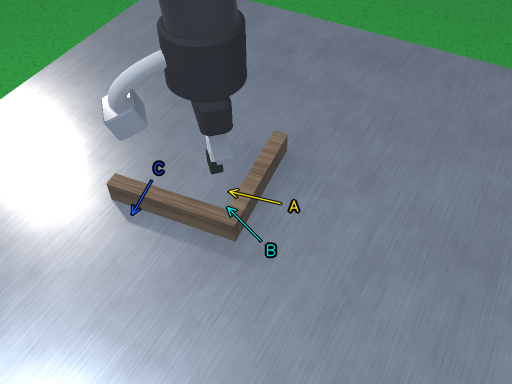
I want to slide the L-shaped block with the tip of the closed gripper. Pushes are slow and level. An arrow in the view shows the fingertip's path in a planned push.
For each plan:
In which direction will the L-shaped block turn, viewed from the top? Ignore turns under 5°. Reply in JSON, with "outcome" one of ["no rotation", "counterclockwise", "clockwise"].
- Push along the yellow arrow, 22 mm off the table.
{"outcome": "no rotation"}
